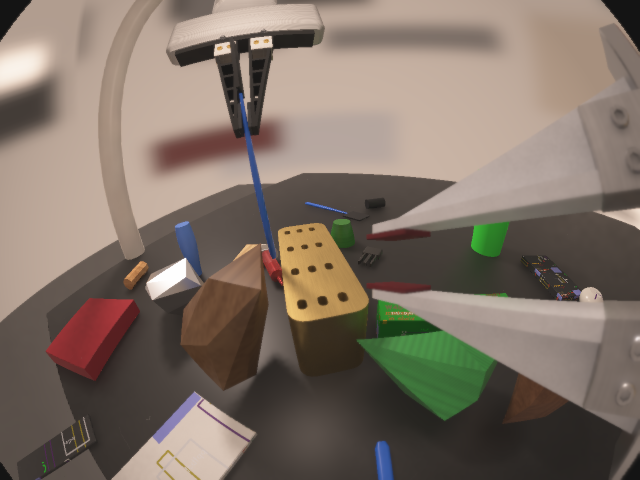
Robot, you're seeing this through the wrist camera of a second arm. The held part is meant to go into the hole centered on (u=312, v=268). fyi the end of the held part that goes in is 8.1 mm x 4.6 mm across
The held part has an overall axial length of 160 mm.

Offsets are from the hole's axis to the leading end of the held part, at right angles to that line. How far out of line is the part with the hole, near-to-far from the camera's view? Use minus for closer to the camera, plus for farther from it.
+14 mm

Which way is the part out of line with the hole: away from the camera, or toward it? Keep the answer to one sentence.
It is out of line away from the camera.

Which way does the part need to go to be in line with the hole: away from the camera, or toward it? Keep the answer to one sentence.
It needs to go toward the camera.

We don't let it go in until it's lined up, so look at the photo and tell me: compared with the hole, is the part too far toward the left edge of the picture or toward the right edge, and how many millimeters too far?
Toward the left edge, 26 mm

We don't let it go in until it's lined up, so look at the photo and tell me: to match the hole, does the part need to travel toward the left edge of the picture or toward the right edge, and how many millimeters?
Toward the right edge, 26 mm

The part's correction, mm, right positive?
26 mm

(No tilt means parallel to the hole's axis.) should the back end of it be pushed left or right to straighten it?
right

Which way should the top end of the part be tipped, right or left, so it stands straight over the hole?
It should be tipped right.

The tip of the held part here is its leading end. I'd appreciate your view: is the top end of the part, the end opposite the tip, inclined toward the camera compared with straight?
No
